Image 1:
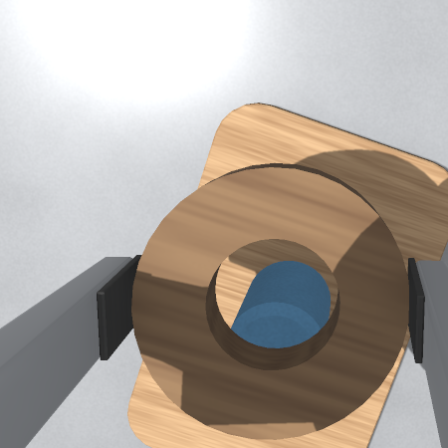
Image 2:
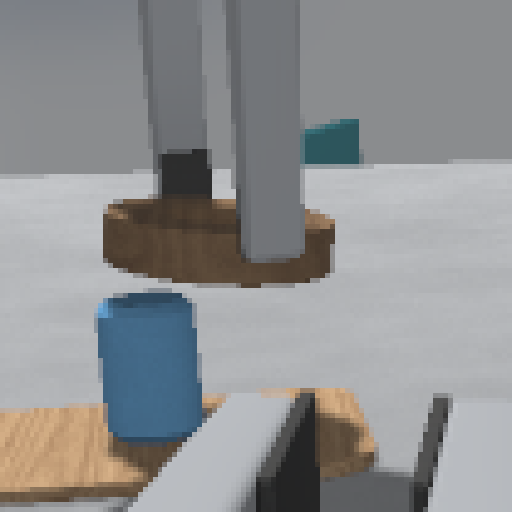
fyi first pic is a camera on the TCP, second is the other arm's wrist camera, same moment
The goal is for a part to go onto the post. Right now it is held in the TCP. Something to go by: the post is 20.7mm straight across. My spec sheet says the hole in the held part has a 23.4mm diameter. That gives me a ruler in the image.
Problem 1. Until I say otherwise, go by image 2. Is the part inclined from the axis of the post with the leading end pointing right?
no
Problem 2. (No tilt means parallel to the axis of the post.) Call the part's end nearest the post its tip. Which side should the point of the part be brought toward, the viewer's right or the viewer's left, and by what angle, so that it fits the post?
The viewer's right, 7°
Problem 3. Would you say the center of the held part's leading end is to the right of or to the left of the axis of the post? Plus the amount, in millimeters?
16.1 mm right
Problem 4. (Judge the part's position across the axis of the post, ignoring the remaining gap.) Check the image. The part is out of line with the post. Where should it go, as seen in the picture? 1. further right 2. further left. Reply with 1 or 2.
2
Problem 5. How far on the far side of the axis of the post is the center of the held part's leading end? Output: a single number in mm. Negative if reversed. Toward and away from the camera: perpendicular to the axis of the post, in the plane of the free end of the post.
3.4
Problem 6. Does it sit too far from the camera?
Yes.
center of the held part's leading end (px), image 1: (277, 288)
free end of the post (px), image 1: (274, 353)
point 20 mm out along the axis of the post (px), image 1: (258, 411)
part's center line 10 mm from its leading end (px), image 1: (273, 304)
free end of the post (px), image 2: (143, 299)
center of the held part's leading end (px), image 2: (217, 263)
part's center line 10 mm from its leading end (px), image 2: (219, 216)
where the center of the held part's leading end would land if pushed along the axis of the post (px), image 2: (219, 289)
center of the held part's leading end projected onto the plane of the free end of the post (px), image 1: (280, 277)
